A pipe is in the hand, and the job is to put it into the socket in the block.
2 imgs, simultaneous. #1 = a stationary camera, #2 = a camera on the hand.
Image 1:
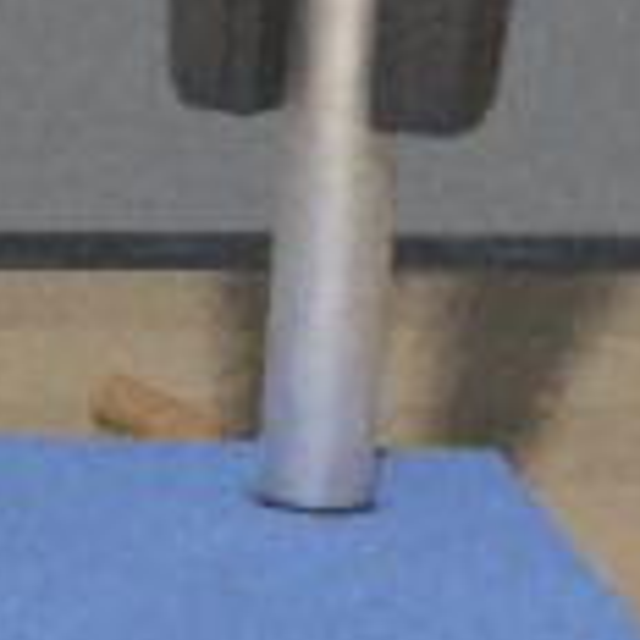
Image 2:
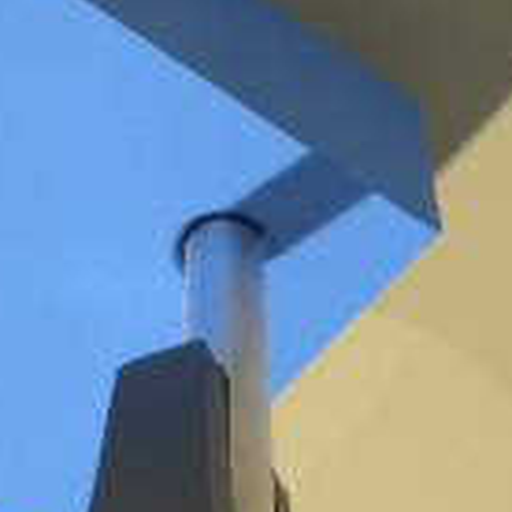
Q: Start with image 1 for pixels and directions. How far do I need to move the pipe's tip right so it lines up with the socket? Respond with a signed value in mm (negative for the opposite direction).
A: 0
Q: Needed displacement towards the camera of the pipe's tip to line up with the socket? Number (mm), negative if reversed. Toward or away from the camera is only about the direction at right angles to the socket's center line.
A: 0
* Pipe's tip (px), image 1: [314, 492]
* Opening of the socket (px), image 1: [312, 494]
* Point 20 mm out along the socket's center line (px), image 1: [335, 193]
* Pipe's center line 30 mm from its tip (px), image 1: [348, 35]
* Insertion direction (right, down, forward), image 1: [-0.07, 0.97, 0.23]
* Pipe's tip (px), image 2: [224, 253]
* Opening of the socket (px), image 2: [223, 251]
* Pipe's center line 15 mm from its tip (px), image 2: [225, 346]
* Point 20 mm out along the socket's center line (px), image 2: [225, 378]
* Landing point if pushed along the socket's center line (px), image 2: [224, 252]
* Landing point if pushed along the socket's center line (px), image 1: [314, 494]
